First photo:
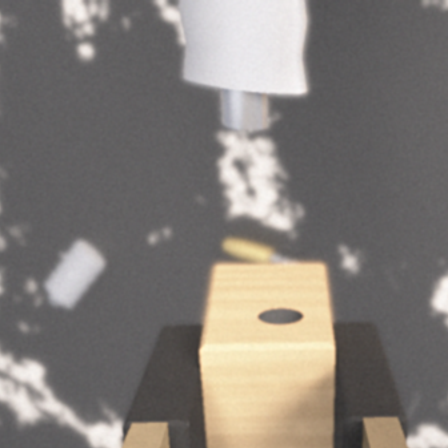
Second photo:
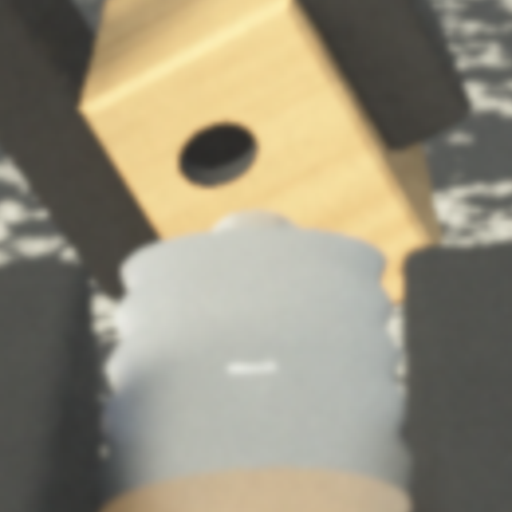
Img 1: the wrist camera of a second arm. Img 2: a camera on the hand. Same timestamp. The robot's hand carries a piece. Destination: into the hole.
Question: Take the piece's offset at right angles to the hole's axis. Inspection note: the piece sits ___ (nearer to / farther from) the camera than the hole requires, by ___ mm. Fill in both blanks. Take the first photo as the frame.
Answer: Nearer to, 1.1 mm

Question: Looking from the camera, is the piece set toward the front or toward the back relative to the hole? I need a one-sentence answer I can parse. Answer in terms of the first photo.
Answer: It is set toward the front.

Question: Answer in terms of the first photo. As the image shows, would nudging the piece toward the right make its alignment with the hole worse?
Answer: No
